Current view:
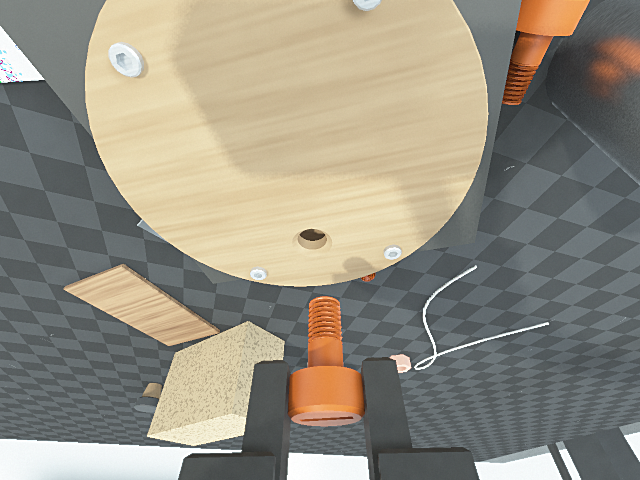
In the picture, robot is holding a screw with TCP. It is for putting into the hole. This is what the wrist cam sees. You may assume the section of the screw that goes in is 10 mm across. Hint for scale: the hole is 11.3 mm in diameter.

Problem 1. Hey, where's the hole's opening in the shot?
(312, 243)
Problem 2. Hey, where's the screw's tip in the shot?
(324, 303)
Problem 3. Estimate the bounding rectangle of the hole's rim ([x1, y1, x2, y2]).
[297, 232, 327, 253]
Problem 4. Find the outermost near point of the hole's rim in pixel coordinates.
(312, 232)
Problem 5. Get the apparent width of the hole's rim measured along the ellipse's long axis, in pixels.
30 px
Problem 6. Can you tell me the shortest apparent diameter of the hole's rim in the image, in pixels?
20 px
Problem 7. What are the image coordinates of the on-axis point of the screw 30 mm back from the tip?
(326, 411)
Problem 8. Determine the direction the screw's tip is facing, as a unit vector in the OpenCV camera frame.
[-0.01, -0.75, 0.66]
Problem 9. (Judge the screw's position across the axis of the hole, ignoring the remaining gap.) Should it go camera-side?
No.
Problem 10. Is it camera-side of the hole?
Yes.
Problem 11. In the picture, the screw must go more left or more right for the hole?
More left
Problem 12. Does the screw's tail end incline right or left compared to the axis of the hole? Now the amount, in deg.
0 degrees
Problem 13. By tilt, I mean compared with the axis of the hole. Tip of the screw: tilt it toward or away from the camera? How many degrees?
Away, 3°
